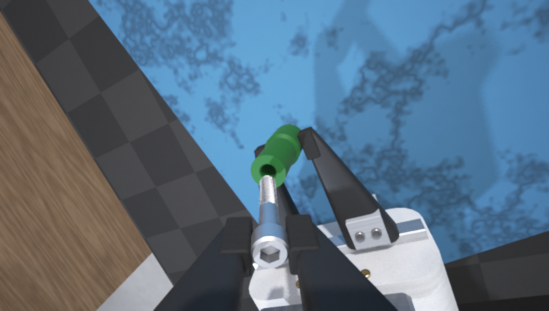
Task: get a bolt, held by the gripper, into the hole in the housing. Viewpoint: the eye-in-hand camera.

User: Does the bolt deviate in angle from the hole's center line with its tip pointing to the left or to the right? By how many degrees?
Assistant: Left, 16°
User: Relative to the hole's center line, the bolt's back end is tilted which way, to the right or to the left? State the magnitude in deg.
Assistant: Right, 16°
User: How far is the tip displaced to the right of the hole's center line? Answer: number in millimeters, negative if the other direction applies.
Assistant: 1.3
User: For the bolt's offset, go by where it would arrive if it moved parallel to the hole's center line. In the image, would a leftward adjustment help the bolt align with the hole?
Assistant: Yes
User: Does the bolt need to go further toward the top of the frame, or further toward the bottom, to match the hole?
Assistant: Further toward the top
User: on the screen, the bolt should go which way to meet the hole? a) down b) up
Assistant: b
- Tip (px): (267, 182)
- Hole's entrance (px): (267, 172)
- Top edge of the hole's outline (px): (267, 164)
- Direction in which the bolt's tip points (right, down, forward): [-0.04, -0.34, 0.94]
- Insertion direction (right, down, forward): [0.24, -0.34, 0.91]
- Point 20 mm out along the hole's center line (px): (251, 197)
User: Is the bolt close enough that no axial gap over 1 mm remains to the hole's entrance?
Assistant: No
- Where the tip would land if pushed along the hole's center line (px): (271, 176)
